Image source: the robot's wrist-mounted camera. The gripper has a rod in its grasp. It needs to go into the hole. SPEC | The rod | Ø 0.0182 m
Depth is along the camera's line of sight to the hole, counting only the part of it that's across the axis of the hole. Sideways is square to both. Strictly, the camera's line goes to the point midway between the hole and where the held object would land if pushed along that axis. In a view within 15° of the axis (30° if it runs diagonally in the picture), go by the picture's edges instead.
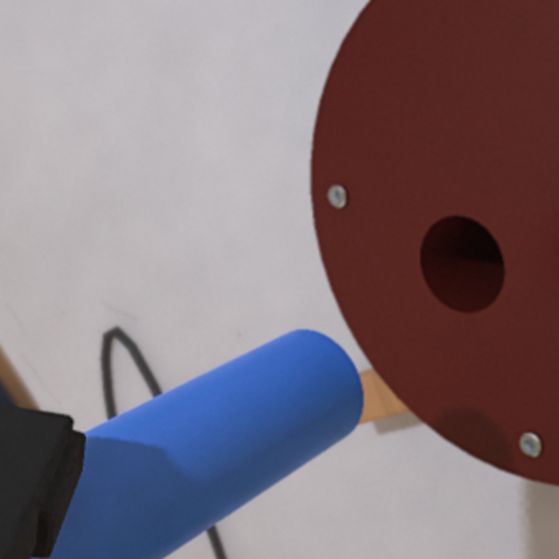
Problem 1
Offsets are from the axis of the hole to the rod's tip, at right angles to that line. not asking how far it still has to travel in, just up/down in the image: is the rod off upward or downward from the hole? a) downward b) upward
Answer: a

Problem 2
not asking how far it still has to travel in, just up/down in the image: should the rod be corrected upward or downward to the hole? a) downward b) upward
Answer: b

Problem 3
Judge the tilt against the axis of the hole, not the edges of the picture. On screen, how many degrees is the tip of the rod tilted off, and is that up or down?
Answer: 3°, up

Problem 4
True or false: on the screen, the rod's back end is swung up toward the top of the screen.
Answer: False

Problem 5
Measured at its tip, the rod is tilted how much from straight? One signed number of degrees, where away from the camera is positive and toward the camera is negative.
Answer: +4°

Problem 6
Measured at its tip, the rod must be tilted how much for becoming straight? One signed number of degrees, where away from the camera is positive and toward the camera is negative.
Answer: -4°

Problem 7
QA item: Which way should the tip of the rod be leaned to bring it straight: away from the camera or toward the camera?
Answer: The tip should be leaned 4° toward the camera.
